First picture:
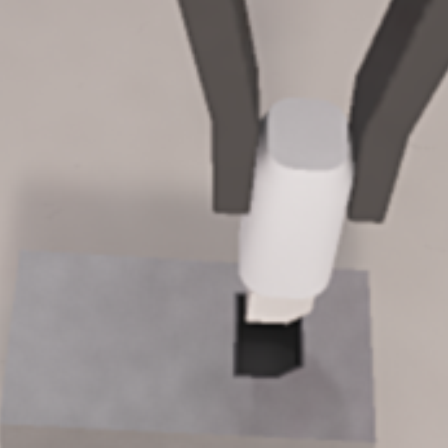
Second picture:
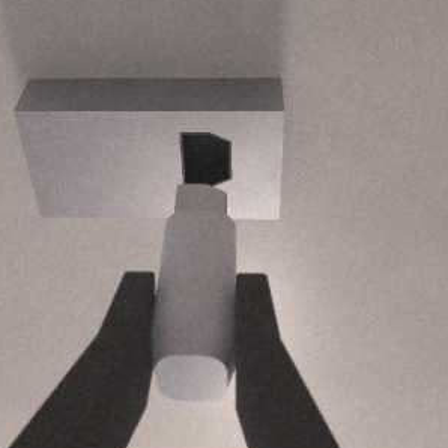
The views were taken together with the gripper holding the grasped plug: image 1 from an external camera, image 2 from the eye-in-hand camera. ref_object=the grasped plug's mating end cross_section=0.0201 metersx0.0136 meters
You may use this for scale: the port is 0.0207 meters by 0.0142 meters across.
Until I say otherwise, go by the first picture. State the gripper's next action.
It's lined up and straight, so guide it straight in.
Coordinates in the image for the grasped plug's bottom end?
(278, 283)
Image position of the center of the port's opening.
(268, 335)
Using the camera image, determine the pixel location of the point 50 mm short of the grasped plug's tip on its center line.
(306, 141)
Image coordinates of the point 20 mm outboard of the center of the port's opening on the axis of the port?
(278, 286)
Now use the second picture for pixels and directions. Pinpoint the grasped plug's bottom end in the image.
(203, 209)
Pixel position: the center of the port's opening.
(206, 160)
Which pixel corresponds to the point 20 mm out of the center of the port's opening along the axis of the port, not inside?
(203, 206)
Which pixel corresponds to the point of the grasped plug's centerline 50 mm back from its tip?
(192, 369)
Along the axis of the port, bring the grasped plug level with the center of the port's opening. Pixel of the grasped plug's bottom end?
(206, 160)
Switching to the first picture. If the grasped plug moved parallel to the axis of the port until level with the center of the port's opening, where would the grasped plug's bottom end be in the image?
(268, 335)
